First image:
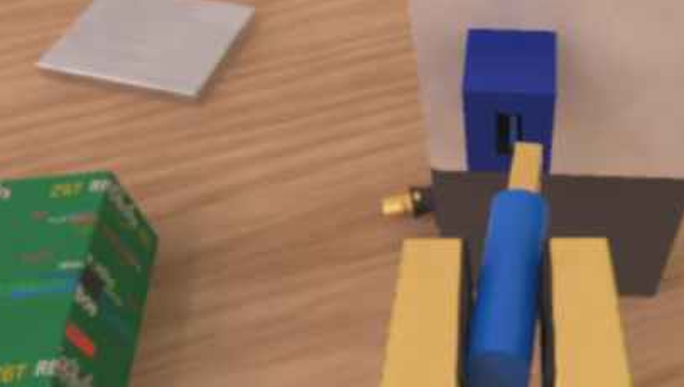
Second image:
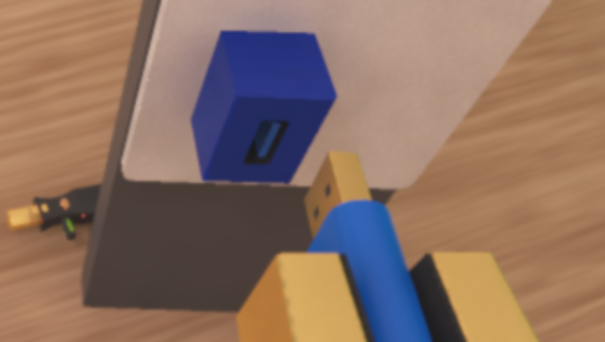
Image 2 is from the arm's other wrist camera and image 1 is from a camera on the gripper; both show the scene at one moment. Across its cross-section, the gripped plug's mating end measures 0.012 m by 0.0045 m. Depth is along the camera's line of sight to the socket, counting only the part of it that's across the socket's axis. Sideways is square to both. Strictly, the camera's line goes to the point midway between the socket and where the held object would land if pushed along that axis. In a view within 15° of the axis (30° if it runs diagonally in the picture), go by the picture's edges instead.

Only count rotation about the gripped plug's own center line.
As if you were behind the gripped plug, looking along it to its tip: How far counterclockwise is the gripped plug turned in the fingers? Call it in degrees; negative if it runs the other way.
-1
